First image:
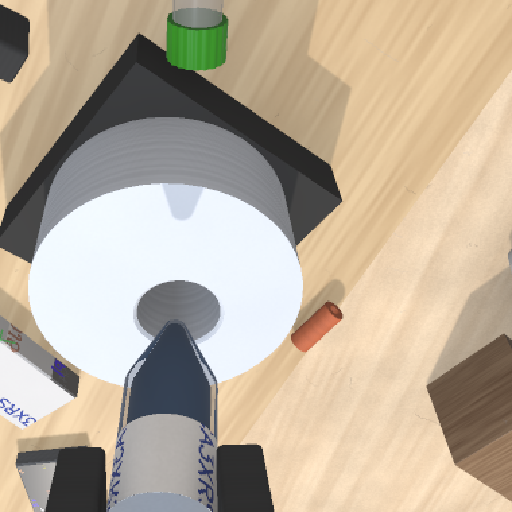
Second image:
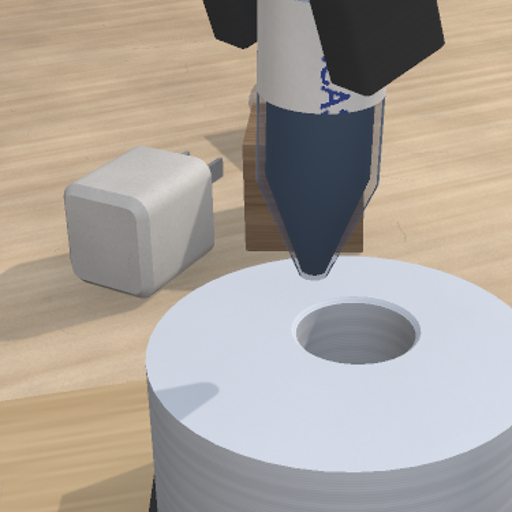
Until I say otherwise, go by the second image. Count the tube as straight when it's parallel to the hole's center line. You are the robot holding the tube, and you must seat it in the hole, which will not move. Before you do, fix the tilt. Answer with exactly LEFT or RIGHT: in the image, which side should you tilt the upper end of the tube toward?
LEFT

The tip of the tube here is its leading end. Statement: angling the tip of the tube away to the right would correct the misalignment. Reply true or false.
true

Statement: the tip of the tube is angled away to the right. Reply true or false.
false

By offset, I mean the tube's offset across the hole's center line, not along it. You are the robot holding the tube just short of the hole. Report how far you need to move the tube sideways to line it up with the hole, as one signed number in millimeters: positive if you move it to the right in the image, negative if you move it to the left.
+7.7 mm

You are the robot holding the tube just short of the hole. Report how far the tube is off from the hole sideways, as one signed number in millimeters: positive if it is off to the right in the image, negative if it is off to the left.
-7.7 mm

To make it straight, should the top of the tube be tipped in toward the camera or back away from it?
It should be tipped 2 degrees back away from the camera.

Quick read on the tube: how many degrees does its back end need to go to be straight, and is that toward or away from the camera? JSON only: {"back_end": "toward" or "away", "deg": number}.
{"back_end": "away", "deg": 2}

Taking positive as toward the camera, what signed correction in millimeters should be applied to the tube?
-7.8 mm

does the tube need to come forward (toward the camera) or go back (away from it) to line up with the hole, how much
back, 7.8 mm
